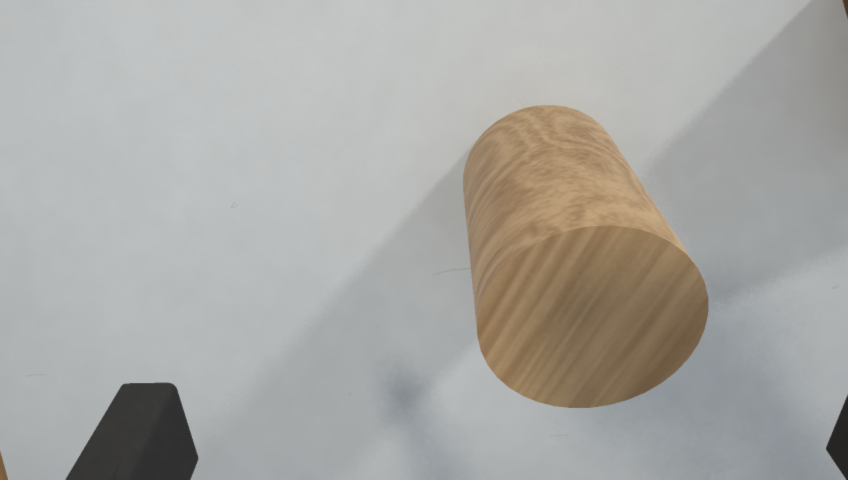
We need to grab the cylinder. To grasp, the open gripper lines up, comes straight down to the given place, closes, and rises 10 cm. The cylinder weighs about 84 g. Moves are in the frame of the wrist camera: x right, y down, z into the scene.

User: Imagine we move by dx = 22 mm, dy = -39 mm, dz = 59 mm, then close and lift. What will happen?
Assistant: It's held firmly, and lifts cleanly.

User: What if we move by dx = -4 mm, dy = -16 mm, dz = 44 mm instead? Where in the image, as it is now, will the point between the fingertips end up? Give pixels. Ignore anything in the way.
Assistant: (463, 291)

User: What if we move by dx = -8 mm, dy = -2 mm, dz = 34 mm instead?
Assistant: (449, 362)
